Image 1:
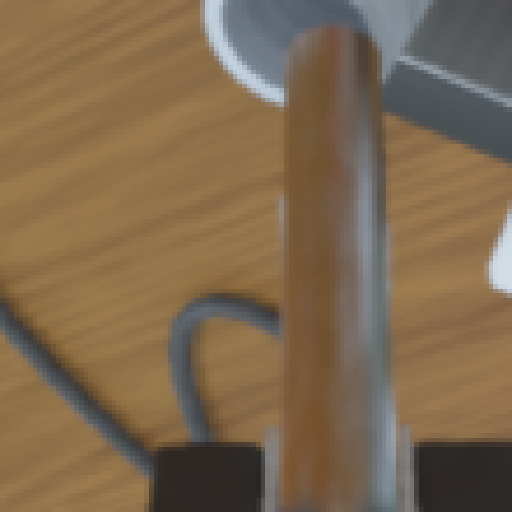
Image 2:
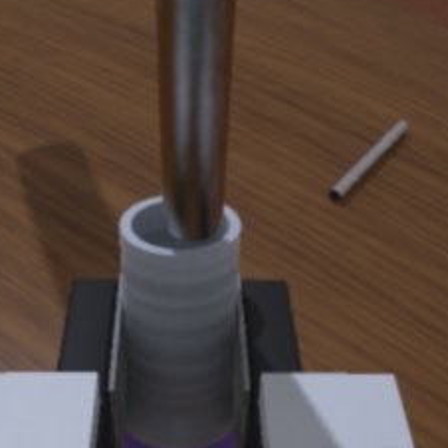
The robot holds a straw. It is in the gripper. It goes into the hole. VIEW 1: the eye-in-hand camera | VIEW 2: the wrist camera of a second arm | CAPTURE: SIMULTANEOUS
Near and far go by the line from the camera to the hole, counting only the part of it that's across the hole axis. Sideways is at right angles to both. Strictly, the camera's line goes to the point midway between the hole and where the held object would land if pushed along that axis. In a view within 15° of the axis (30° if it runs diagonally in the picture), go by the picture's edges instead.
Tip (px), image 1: (333, 60)
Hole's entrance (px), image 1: (296, 33)
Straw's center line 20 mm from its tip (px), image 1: (335, 223)
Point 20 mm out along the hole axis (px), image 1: (209, 166)
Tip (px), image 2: (193, 217)
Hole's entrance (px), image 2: (180, 223)
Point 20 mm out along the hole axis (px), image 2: (180, 98)
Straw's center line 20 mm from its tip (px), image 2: (194, 117)
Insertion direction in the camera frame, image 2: [-0.01, 0.71, 0.70]
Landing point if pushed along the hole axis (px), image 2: (192, 239)
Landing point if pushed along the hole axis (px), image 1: (347, 37)
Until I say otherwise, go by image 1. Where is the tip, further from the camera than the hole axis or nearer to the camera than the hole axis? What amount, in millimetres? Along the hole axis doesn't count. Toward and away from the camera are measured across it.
2.9 mm nearer
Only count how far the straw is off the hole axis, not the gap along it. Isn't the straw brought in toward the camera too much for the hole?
Yes
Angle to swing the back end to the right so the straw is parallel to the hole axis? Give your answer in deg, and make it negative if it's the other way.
-21
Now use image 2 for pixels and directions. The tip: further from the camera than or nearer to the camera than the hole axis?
Nearer
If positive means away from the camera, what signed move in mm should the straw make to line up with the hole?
+4.7 mm
